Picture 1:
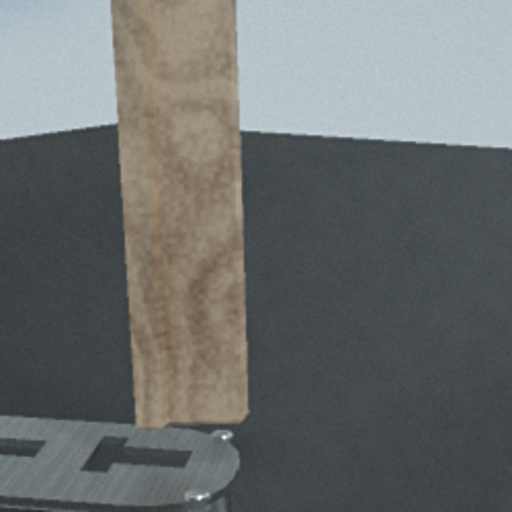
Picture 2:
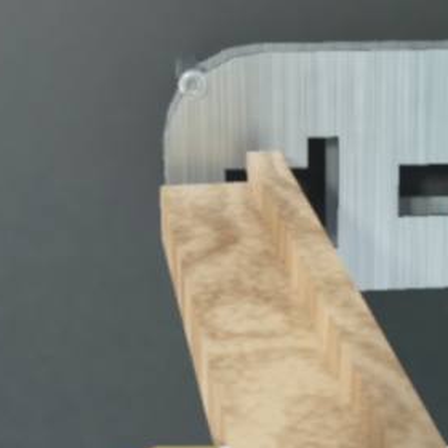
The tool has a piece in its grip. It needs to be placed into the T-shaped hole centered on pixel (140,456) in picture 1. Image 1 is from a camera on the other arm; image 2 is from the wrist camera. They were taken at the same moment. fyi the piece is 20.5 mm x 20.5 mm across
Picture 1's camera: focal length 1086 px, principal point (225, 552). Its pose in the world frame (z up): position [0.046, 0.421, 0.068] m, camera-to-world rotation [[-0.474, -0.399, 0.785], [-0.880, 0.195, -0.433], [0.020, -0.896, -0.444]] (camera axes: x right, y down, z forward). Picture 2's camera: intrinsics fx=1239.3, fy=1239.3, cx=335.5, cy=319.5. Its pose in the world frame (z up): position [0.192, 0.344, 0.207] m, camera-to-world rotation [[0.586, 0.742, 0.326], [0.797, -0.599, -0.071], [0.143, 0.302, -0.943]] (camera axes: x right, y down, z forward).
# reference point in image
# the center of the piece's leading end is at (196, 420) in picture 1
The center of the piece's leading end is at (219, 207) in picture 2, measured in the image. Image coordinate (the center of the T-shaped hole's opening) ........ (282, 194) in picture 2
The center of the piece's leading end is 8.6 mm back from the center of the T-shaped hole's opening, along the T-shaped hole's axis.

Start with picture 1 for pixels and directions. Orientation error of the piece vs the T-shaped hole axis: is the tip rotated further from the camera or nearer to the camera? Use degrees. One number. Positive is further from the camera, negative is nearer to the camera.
-9

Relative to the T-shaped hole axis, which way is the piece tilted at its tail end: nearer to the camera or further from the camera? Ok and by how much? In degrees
Further, 9 degrees

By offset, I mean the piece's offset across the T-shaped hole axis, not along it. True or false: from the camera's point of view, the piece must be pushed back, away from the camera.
True

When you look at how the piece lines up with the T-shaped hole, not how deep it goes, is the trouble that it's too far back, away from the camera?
No

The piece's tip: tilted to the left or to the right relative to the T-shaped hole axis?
Right

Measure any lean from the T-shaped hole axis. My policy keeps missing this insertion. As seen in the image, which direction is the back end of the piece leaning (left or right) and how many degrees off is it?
Left, 3 degrees
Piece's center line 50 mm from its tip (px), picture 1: (184, 164)
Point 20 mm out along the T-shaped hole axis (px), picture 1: (138, 363)
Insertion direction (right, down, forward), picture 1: [-0.02, 0.90, 0.44]
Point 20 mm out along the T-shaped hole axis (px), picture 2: (294, 219)
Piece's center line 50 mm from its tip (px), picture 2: (267, 333)
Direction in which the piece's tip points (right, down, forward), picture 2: [-0.22, -0.43, 0.88]
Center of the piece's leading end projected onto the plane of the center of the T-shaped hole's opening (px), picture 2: (217, 197)
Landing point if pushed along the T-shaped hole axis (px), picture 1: (195, 459)
